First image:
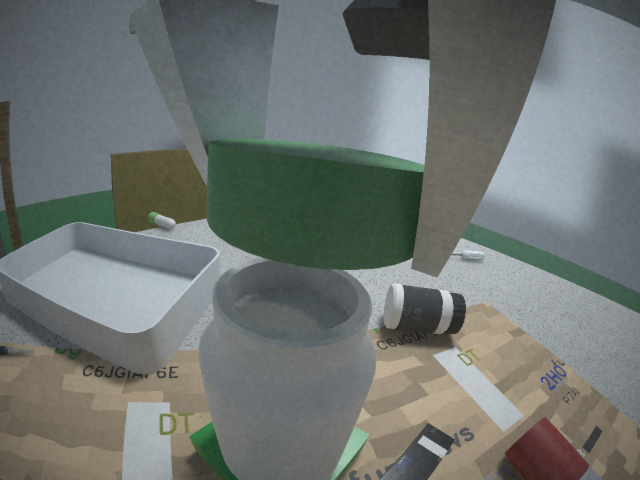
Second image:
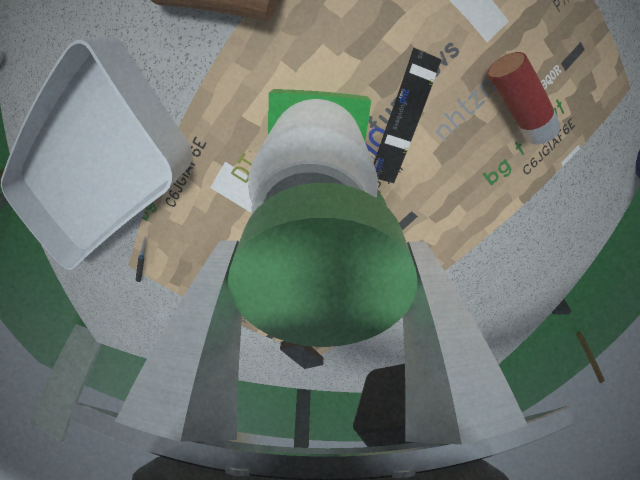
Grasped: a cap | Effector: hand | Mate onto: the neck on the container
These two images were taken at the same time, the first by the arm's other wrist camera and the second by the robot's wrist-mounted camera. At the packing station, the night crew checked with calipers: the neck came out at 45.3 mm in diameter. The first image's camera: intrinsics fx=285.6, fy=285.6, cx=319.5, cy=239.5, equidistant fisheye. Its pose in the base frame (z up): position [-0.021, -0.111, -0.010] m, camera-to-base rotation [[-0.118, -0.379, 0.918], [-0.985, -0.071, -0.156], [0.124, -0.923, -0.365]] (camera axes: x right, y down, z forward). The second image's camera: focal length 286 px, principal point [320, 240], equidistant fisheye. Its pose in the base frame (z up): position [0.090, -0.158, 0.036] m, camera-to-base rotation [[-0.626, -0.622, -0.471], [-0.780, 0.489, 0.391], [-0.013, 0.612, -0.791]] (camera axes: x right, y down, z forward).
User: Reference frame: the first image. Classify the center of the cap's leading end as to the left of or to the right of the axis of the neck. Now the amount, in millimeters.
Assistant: 3.9 mm right

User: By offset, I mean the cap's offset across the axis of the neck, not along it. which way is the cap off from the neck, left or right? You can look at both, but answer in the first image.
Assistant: right

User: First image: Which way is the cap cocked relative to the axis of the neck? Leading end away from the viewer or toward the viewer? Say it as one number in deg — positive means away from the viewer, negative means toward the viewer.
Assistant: 0

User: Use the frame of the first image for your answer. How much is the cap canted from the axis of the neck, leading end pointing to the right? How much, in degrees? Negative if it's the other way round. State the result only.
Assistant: 0

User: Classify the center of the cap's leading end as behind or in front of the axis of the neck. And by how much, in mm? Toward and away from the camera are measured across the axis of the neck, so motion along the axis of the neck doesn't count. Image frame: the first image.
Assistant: 2.7 mm in front
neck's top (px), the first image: [293, 289]
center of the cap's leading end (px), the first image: [316, 219]
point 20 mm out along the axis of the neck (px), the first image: [300, 221]
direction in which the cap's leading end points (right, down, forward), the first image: [-0.12, 0.92, 0.36]
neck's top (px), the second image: [310, 217]
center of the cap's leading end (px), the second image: [322, 256]
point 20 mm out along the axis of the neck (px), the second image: [308, 252]
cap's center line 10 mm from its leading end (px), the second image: [322, 279]
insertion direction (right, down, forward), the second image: [0.01, -0.61, 0.79]
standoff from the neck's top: 21.9 mm
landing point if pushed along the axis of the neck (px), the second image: [323, 218]
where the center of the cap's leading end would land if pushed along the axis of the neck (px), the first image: [306, 296]
